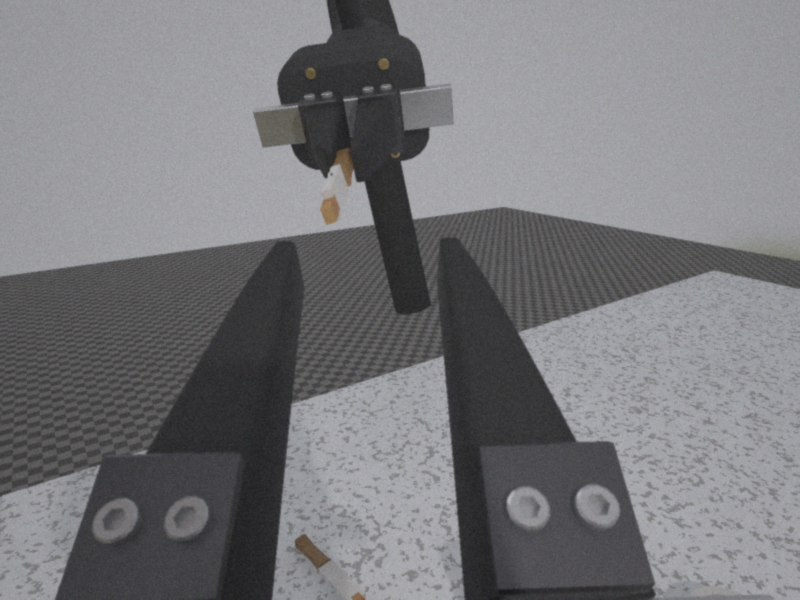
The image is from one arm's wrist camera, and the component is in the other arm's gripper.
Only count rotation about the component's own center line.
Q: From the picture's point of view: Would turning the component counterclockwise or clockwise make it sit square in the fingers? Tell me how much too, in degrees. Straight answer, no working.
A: clockwise, 10 degrees
